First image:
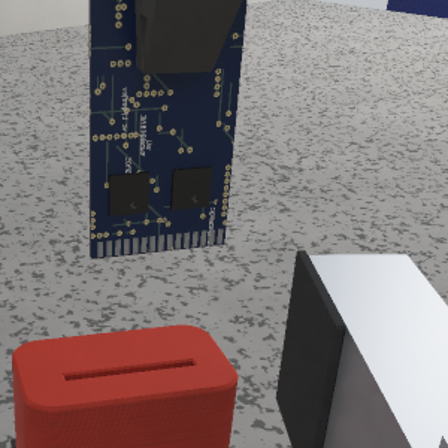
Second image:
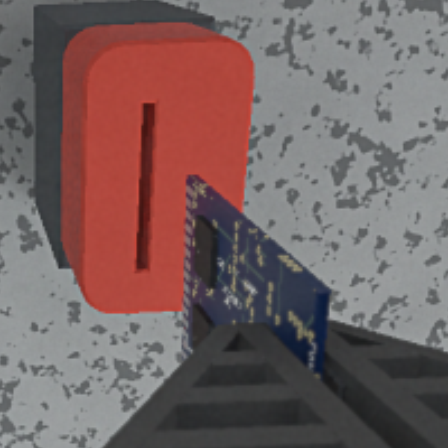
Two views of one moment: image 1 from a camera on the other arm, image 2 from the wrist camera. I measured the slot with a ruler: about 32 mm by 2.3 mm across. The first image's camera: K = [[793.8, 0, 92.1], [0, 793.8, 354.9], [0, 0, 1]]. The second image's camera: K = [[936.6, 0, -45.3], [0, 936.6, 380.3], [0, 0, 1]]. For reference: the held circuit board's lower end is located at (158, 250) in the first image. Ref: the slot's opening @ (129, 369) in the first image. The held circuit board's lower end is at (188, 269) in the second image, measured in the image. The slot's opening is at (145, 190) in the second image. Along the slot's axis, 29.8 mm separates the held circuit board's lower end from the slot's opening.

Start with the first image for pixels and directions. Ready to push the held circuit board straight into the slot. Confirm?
No. Shift the held circuit board 5 mm left and 3 mm toward the camera. Then slide it straight in.
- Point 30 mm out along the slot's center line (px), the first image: (134, 254)
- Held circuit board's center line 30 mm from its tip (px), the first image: (164, 115)
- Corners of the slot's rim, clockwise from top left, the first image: (63, 374), (191, 359), (194, 364), (65, 379)
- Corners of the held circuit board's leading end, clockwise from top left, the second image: (186, 174), (196, 173), (190, 356), (181, 357)
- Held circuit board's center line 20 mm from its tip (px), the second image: (223, 313)
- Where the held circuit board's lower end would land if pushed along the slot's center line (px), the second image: (151, 219)
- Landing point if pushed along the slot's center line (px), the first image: (151, 363)
